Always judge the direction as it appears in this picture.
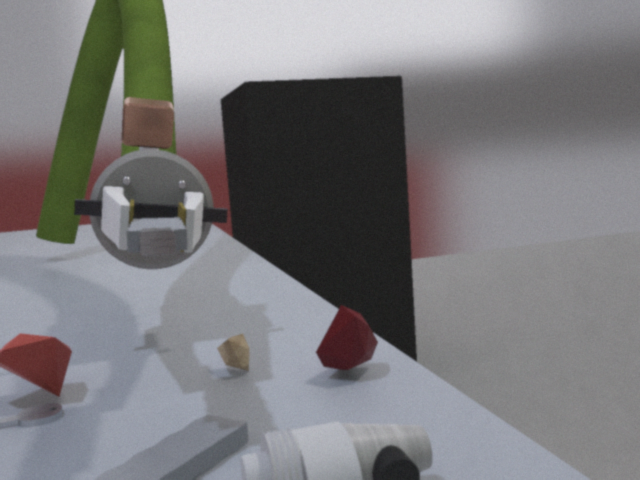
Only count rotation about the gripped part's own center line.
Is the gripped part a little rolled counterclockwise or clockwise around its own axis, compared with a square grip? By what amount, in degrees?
counterclockwise, 5 deg
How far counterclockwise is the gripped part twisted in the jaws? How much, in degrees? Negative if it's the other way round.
5
